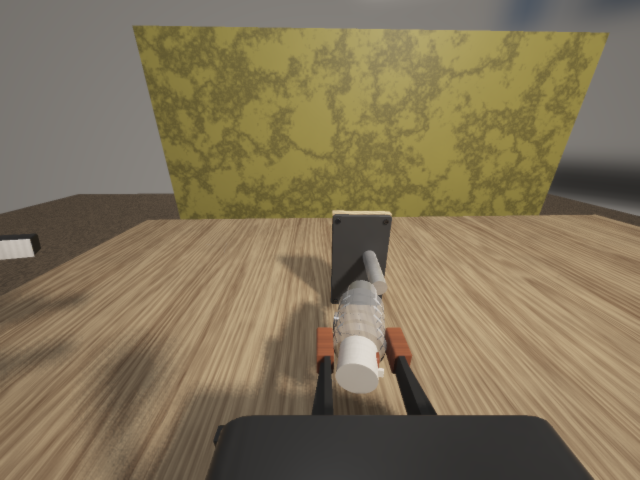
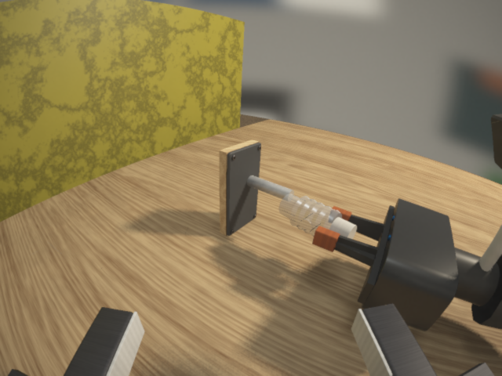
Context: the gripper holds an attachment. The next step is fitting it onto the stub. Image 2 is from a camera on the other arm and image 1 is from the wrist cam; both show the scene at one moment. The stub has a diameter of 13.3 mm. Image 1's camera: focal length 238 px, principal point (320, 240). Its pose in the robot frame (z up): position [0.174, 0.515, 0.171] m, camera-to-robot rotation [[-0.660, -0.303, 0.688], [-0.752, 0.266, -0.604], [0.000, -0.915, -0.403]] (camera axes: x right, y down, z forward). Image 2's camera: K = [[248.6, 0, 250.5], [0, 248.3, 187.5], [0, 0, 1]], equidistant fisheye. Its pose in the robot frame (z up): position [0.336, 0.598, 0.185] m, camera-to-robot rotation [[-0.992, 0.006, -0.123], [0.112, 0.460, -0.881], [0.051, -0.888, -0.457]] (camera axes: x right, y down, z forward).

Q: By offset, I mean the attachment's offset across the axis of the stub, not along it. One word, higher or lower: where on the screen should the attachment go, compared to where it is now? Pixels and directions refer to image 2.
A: higher
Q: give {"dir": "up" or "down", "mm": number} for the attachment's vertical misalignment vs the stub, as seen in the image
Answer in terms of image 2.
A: {"dir": "down", "mm": 10}
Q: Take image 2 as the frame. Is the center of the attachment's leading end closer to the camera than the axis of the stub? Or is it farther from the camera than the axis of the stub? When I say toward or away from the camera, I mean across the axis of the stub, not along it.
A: closer
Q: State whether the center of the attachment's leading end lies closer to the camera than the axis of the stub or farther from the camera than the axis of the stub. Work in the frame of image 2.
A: closer
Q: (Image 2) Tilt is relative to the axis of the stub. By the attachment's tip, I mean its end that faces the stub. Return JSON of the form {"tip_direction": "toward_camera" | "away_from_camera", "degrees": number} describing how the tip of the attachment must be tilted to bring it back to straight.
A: {"tip_direction": "toward_camera", "degrees": 7.8}
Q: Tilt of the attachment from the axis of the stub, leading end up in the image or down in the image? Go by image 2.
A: up
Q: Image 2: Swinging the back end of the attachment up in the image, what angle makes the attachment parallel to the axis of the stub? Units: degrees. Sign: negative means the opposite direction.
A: 4.0
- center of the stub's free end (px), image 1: (378, 288)
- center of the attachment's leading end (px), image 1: (361, 292)
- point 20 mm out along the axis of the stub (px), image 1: (384, 304)
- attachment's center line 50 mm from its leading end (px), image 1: (358, 340)
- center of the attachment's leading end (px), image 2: (286, 204)
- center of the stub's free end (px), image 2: (291, 195)
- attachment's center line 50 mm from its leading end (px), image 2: (327, 224)
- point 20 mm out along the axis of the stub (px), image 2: (307, 202)
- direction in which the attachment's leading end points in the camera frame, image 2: [-0.69, -0.35, 0.63]
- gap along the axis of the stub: 2 mm
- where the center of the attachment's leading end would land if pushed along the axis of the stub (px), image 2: (284, 203)
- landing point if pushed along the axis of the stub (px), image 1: (361, 290)
